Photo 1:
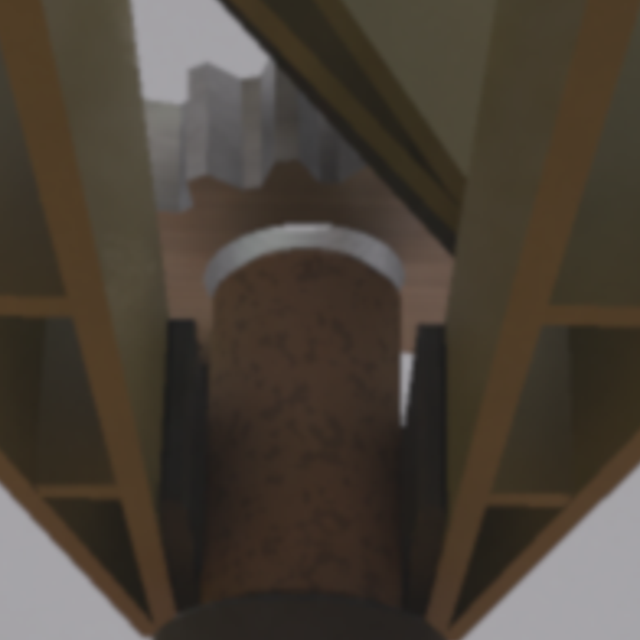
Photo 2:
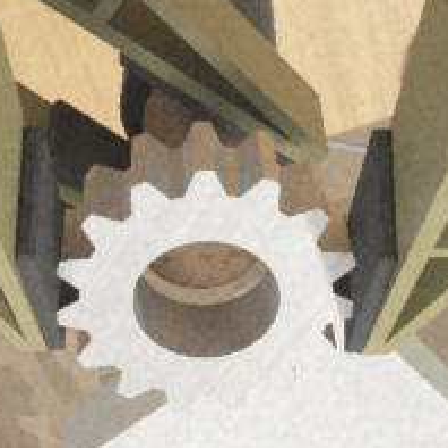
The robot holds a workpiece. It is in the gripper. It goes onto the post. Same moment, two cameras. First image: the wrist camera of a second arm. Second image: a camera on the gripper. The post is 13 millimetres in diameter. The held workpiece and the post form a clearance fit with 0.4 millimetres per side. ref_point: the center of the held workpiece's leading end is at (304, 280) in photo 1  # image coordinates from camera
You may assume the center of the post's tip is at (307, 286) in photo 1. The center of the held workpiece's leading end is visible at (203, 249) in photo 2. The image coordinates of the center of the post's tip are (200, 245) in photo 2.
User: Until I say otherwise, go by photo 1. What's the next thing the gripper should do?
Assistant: It's lined up and straight, so push it straight on.
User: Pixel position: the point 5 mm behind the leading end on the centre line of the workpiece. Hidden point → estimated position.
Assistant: (303, 218)
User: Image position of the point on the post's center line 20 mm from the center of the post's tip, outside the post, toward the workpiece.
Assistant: (312, 45)
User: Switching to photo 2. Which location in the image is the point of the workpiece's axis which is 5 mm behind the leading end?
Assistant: (205, 279)
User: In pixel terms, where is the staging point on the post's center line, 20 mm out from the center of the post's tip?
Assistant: (199, 383)
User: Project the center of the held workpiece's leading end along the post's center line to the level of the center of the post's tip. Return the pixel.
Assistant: (203, 245)
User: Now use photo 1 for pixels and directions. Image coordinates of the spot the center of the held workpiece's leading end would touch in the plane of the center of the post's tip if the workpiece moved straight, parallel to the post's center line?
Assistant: (304, 288)
